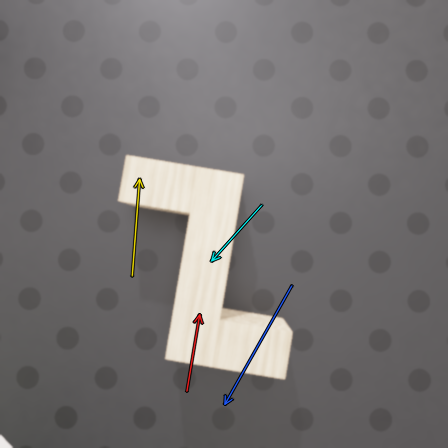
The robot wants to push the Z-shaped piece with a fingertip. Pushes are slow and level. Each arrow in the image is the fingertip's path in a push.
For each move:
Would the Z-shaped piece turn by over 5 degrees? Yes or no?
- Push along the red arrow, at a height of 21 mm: No
